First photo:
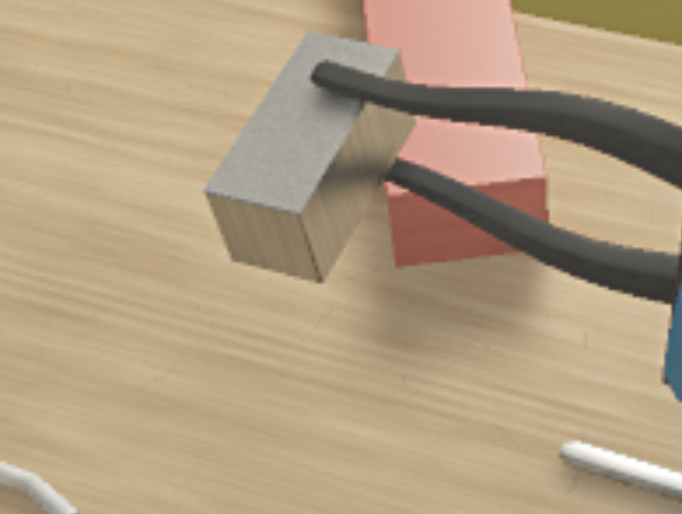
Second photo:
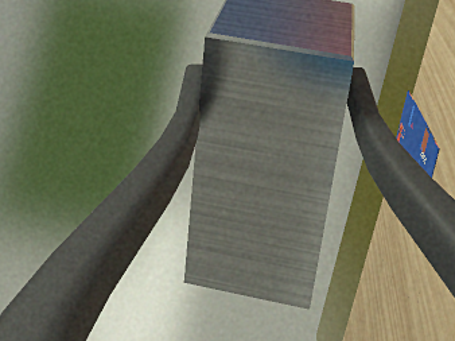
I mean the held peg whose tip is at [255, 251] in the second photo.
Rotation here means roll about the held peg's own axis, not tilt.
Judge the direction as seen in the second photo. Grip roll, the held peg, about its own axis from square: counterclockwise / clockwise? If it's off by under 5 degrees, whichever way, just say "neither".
Clockwise
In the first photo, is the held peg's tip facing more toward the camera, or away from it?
Toward
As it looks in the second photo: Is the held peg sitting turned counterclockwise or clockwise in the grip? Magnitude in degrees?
8 degrees clockwise
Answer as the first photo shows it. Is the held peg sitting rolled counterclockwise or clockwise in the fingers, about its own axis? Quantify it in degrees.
8 degrees counterclockwise
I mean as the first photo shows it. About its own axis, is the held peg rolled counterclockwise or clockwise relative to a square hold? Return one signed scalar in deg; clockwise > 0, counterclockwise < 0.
-8
